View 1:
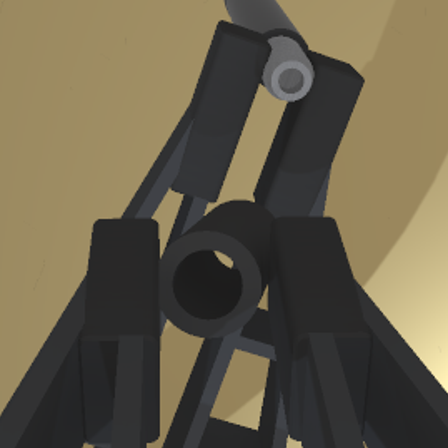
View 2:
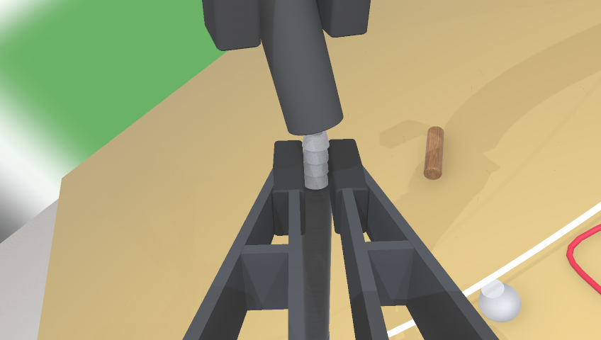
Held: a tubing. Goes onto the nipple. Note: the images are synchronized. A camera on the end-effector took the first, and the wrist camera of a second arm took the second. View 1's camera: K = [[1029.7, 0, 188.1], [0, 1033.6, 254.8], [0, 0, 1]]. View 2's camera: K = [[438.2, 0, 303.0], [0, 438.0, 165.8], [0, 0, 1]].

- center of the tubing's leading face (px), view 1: (240, 242)
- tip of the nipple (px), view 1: (291, 81)
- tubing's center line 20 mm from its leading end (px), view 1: (226, 260)
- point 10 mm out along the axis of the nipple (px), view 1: (297, 92)
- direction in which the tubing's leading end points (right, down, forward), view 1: [0.16, -0.16, 0.97]
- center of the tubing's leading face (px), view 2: (315, 124)
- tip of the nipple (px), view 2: (315, 132)
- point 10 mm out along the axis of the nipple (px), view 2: (315, 106)
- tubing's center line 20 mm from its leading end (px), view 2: (296, 53)
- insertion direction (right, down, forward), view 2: [0.01, 0.85, 0.52]
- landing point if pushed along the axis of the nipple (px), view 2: (315, 175)
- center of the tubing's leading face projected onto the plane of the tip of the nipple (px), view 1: (234, 211)
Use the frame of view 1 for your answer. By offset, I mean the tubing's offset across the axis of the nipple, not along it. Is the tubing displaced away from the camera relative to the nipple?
Yes
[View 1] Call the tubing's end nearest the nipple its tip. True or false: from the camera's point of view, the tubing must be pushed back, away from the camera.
False
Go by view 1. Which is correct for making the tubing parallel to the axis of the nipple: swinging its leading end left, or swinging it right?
left
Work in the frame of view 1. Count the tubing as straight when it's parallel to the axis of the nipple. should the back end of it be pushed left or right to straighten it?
right
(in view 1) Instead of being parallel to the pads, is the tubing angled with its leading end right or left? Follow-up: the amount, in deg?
11 deg right
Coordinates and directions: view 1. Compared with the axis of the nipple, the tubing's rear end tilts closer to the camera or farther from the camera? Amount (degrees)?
15 deg closer
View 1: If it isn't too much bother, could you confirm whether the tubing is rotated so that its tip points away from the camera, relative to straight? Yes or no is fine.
Yes
